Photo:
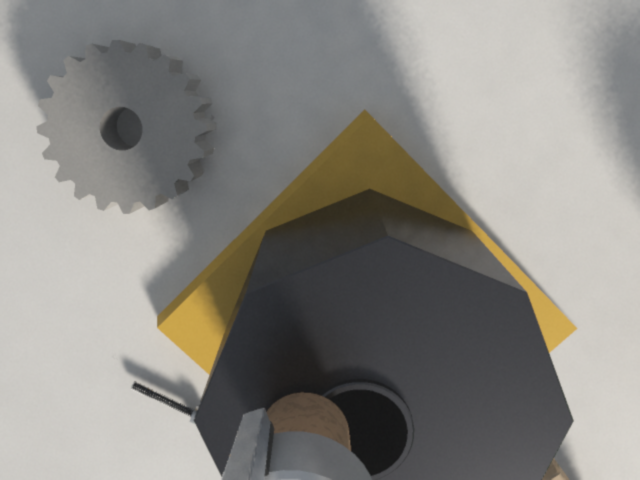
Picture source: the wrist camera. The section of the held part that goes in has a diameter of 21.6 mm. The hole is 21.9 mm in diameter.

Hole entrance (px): (359, 434)
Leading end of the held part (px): (304, 433)
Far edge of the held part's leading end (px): (306, 473)
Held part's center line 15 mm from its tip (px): (300, 468)
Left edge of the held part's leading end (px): (260, 434)
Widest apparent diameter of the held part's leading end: 88 px
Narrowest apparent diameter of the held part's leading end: 80 px
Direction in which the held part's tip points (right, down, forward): [0.03, -0.22, 0.97]

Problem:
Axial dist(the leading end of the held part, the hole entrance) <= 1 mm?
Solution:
Yes
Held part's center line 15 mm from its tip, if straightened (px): (303, 469)
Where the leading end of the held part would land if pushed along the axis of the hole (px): (304, 432)

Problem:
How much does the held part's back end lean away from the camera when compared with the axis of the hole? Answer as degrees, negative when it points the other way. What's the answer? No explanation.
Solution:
-1

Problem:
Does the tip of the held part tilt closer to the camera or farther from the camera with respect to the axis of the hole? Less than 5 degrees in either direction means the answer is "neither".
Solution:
neither

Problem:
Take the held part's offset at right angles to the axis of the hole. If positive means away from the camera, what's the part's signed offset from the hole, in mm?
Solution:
-0.8 mm

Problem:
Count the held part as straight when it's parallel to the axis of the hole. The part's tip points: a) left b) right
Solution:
b

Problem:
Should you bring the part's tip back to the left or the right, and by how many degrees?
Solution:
The left, 2°
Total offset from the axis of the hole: 12.3 mm
